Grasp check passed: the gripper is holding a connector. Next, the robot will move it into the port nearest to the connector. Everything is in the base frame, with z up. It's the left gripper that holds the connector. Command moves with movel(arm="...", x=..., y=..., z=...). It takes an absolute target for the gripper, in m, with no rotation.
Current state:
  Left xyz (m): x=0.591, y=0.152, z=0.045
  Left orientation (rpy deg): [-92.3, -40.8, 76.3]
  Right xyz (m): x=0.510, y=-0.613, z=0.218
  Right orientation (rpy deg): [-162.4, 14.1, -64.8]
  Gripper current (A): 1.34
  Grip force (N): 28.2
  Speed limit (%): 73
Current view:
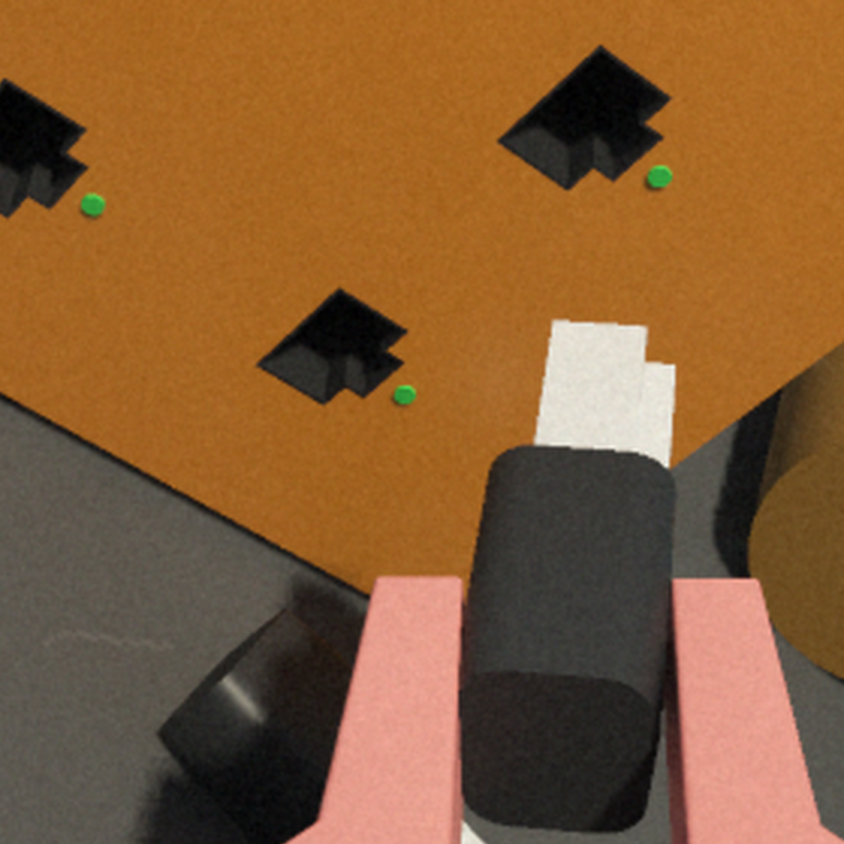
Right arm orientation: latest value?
[-162.4, 14.1, -64.8]
